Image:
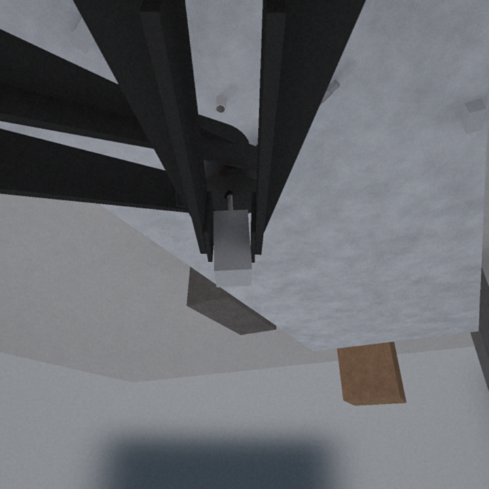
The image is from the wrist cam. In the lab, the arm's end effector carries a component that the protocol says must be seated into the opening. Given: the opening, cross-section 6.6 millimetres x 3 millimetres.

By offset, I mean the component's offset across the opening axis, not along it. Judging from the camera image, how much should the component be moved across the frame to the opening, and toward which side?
1.1 mm toward the left
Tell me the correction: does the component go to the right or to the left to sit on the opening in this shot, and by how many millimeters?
To the left, 1.1 millimeters
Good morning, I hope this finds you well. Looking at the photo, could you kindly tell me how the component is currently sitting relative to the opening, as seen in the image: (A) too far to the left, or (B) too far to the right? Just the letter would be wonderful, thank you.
B
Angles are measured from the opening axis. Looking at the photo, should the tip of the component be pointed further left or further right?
It should be pointed further right.
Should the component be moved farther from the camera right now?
No
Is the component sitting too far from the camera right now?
Yes
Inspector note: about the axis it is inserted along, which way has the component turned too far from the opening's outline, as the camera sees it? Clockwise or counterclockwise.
counterclockwise
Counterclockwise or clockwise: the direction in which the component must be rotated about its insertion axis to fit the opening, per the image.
clockwise
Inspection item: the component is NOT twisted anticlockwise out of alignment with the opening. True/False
False
